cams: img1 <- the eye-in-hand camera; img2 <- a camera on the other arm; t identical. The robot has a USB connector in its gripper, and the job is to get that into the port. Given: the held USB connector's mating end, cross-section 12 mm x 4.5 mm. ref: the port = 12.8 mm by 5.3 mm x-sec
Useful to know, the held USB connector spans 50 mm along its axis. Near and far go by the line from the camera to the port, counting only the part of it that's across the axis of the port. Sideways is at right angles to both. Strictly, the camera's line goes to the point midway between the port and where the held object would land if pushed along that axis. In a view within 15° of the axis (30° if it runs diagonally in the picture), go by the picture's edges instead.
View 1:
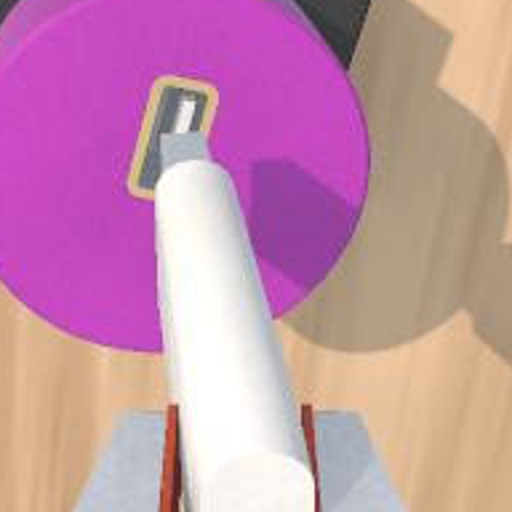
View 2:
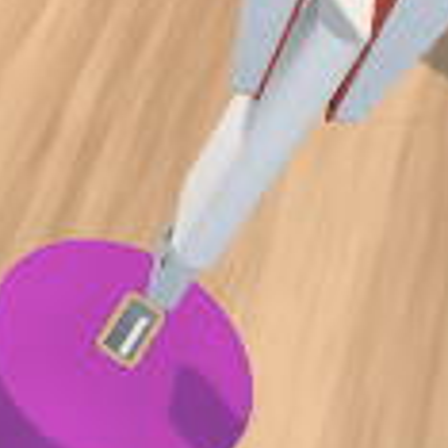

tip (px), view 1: (183,184)
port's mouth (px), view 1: (172,140)
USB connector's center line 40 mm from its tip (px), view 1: (235,450)
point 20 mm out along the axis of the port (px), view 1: (191,220)
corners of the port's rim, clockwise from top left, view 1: (163,84), (209,94), (180,195), (136,186)
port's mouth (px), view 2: (131,329)
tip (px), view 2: (164,277)
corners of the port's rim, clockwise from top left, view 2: (133,296), (159,314), (129,362), (102,344)
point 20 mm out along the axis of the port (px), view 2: (187,242)
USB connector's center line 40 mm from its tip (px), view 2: (302,62)
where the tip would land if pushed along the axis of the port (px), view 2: (131,328)
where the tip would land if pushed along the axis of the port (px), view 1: (172,139)

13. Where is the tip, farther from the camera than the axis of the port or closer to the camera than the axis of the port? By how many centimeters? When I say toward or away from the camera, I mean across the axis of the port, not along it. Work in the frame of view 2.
farther, 0.02 cm

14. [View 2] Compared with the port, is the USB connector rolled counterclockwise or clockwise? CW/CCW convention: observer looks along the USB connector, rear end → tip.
counterclockwise

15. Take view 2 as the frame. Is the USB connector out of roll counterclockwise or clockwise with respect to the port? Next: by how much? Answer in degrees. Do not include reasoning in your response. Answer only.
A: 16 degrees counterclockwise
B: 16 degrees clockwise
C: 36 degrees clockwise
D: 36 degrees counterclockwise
A

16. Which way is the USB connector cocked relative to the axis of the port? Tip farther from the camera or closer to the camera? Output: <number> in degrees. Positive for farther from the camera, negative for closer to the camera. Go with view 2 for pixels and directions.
+3

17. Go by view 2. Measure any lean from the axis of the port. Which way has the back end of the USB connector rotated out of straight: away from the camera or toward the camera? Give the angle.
Toward the camera, 3°
